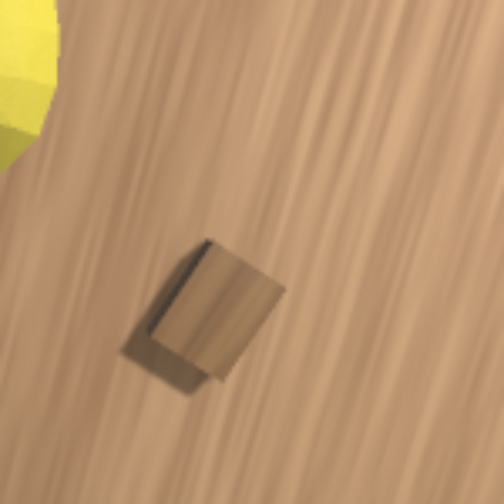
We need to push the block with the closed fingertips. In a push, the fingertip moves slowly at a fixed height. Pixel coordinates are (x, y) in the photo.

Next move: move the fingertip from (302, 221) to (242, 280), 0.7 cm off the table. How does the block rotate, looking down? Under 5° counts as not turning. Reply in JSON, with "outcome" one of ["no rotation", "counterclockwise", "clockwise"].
{"outcome": "no rotation"}
